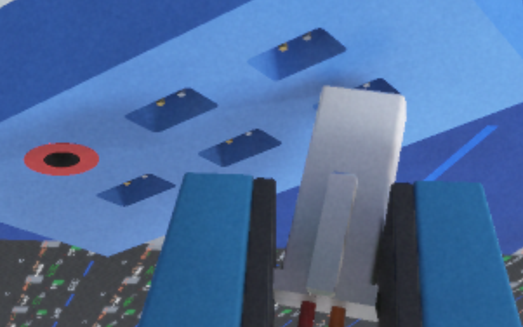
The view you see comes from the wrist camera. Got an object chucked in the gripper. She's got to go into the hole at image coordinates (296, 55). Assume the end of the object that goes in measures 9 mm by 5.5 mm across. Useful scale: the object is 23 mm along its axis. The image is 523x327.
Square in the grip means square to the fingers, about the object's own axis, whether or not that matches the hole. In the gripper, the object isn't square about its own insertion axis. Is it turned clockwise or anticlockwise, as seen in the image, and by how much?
anticlockwise, 8°
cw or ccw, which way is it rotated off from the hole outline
cw
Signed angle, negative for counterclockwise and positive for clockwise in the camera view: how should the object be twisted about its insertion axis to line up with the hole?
-25°
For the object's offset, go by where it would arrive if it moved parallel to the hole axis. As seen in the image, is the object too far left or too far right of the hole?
Too far right
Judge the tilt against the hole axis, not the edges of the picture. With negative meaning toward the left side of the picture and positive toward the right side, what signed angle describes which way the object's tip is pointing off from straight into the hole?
+19°
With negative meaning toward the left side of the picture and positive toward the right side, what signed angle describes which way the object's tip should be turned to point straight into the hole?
-19°
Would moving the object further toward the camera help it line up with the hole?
Yes
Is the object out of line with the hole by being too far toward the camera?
No
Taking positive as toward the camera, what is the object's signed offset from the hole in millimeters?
-7 mm
